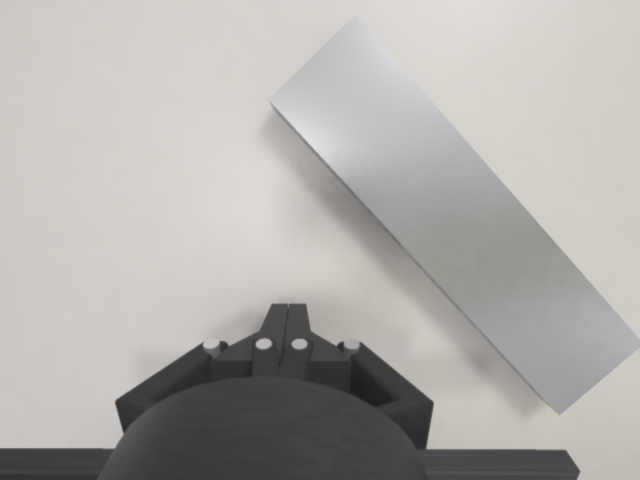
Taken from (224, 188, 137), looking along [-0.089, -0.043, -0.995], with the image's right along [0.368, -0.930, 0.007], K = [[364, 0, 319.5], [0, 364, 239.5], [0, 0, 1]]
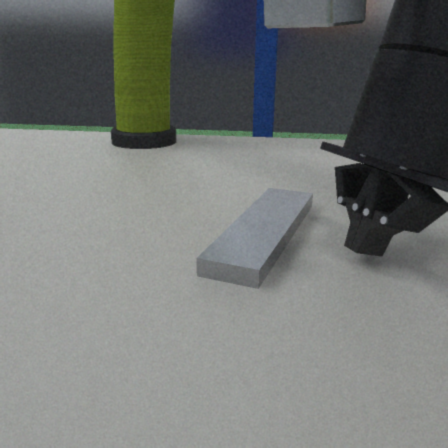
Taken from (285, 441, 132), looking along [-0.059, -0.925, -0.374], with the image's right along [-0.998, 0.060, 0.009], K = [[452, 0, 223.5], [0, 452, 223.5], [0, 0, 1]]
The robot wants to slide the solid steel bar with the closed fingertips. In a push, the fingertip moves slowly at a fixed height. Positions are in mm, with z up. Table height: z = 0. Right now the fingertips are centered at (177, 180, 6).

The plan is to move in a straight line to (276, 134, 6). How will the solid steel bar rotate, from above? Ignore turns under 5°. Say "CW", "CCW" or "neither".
CW
